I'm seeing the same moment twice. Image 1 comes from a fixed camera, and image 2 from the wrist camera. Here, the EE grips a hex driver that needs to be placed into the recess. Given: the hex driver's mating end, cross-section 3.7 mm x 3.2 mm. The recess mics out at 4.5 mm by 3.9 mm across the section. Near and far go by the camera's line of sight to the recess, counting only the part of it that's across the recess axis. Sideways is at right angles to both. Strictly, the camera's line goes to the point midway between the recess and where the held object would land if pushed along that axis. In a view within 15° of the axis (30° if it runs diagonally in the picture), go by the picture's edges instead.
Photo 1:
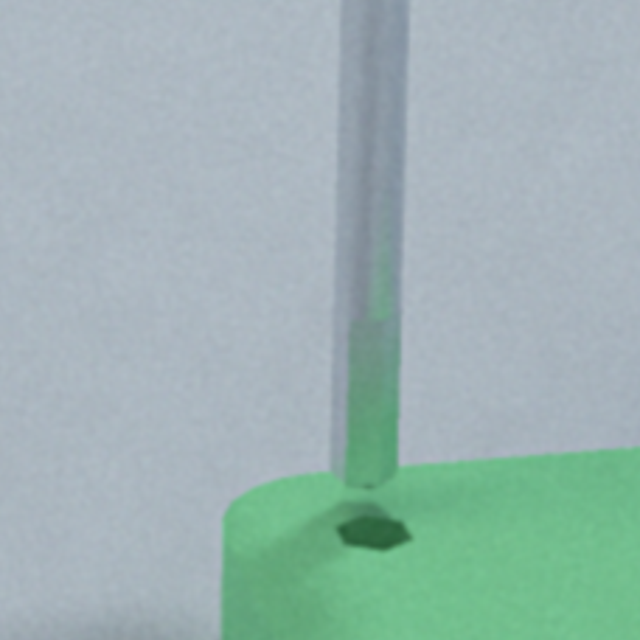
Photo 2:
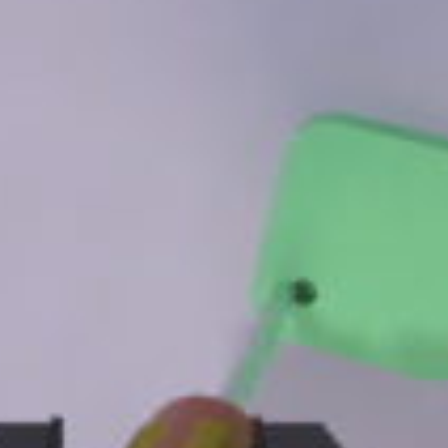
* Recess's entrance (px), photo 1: (374, 533)
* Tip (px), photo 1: (363, 476)
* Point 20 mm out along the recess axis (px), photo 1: (382, 188)
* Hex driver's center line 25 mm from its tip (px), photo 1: (374, 44)
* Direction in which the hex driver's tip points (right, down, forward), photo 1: [0.00, 0.97, 0.25]
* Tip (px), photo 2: (283, 291)
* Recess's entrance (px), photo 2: (303, 292)
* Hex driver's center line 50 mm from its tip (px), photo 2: (220, 421)
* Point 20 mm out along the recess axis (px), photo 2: (284, 337)
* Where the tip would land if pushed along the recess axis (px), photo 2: (285, 286)
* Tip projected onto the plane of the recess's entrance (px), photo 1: (362, 510)
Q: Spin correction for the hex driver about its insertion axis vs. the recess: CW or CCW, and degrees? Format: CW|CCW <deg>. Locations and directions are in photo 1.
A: CW 12.6
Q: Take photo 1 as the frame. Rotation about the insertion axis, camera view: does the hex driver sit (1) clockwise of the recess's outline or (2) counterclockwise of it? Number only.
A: 2
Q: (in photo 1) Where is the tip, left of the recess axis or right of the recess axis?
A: Left
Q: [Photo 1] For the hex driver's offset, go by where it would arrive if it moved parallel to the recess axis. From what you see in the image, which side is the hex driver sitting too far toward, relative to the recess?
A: The left
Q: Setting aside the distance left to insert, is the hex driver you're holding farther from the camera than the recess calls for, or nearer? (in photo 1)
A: Farther
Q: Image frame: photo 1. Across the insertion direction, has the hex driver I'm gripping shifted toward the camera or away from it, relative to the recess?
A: It has shifted away from the camera.
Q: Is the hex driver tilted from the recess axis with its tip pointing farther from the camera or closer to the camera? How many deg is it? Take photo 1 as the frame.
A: Closer, 0.1°
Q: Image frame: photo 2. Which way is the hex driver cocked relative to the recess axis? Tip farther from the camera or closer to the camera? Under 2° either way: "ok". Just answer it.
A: ok
